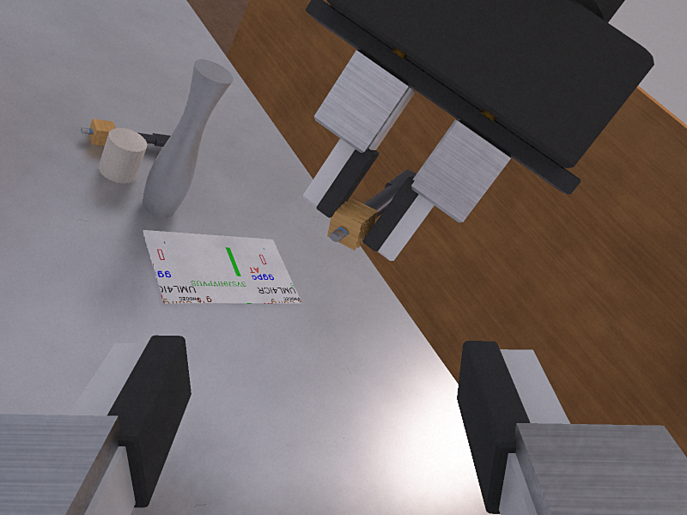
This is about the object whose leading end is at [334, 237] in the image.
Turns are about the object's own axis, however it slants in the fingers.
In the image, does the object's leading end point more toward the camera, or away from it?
Toward

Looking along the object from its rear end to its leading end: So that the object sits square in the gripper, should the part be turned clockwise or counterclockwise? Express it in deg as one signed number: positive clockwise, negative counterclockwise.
-17

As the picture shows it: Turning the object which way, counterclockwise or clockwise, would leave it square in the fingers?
Clockwise

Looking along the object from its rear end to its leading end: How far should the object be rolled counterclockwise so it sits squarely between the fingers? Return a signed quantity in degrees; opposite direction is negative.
17
